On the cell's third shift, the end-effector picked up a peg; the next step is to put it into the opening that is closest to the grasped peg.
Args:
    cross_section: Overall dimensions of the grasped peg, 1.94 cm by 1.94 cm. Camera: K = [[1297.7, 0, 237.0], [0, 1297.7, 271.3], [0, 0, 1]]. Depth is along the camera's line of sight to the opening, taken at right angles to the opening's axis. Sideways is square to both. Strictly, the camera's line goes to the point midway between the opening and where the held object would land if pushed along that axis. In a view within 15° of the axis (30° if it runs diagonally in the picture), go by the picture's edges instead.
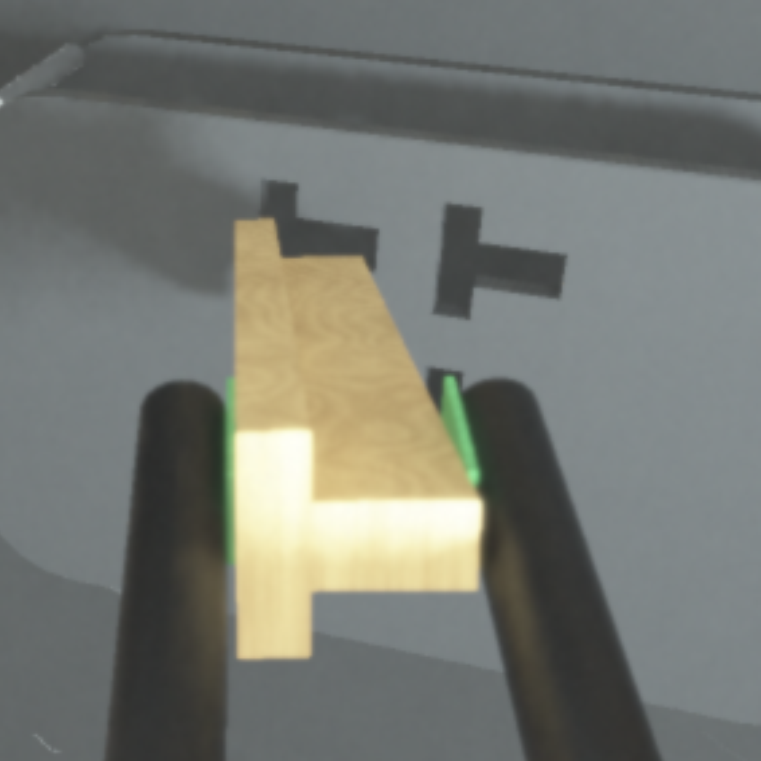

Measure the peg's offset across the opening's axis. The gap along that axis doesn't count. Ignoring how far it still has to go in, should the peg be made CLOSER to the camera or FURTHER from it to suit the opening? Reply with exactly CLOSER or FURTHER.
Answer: CLOSER
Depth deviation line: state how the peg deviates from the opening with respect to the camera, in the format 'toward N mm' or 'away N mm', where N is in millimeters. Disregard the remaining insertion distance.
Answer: away 0.9 mm
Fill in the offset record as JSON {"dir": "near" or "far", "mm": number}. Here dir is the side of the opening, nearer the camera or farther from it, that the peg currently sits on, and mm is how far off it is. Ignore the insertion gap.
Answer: {"dir": "far", "mm": 0.9}
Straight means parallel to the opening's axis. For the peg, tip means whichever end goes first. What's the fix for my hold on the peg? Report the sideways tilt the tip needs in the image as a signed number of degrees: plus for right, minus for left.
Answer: 8.5°
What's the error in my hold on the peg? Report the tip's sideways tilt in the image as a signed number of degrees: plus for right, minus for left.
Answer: -8.5°
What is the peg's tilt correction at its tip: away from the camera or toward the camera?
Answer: The tip needs 19.1° toward the camera.
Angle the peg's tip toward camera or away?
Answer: toward
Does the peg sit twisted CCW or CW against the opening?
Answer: It sits twisted 3.8° CCW.
